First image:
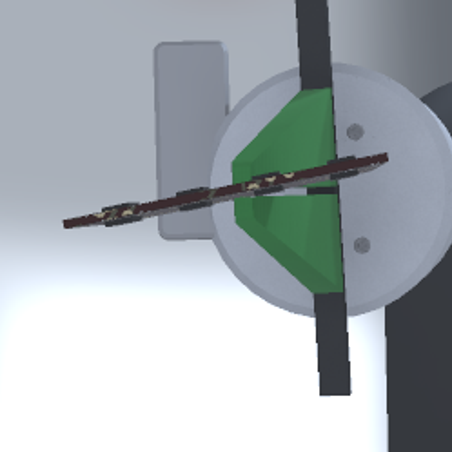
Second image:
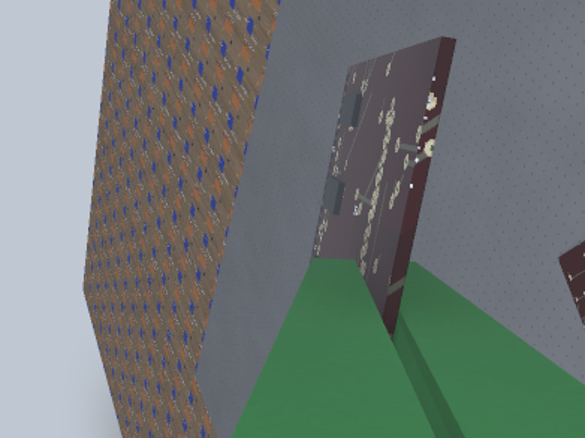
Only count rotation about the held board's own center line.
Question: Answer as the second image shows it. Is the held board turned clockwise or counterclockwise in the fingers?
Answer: clockwise

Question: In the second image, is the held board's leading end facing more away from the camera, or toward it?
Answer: away
